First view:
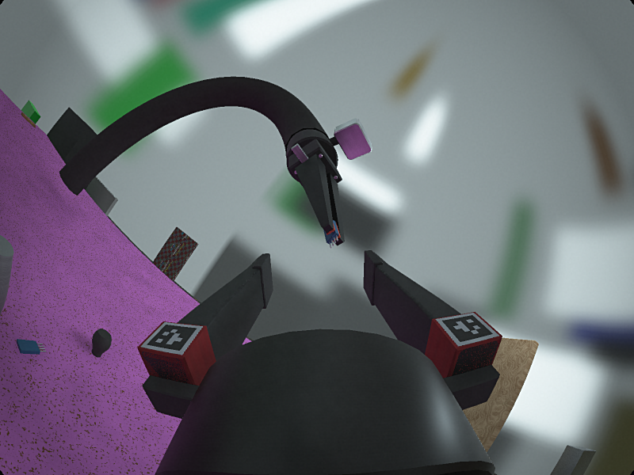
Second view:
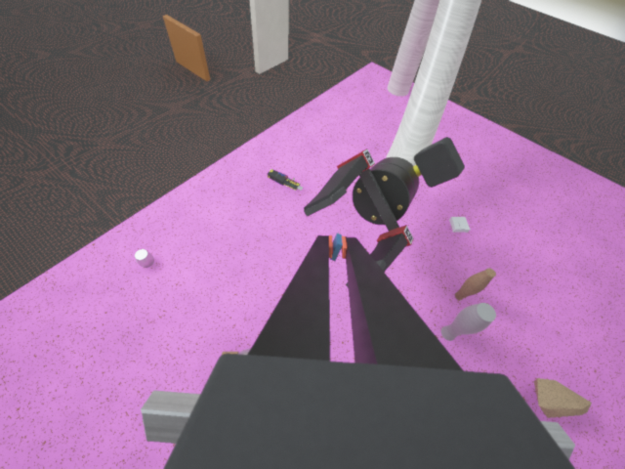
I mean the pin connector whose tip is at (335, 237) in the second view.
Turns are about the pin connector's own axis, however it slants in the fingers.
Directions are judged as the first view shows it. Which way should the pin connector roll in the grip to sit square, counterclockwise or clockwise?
clockwise
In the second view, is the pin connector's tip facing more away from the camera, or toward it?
away
